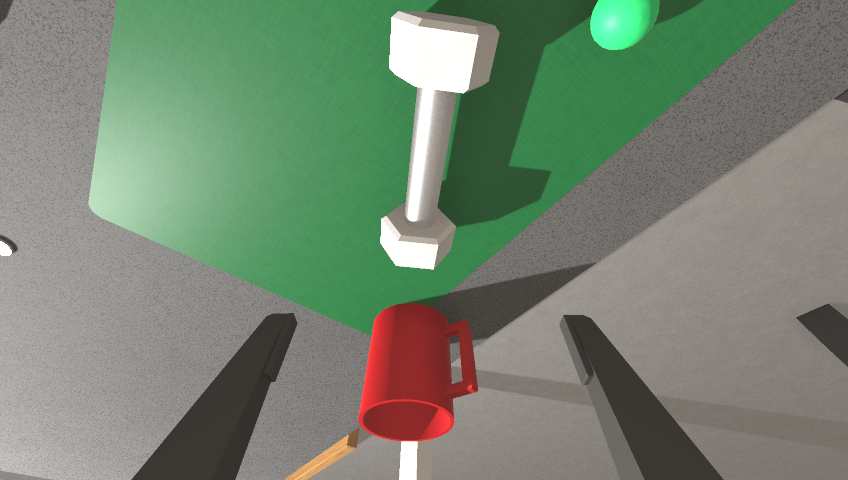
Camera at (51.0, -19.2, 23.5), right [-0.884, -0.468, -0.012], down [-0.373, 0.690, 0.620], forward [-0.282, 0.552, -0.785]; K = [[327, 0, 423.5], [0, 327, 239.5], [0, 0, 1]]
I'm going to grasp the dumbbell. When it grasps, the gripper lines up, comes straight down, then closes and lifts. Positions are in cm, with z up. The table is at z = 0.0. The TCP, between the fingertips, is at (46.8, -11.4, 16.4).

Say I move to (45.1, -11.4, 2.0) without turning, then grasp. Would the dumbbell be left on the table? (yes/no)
no

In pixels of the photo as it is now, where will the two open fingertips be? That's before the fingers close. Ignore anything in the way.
(386, 157) and (514, 157)

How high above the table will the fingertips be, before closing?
2.0 cm

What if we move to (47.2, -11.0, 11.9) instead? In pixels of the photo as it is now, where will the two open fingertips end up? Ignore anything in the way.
(315, 238) and (513, 238)

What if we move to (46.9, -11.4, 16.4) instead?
(291, 316) and (557, 317)
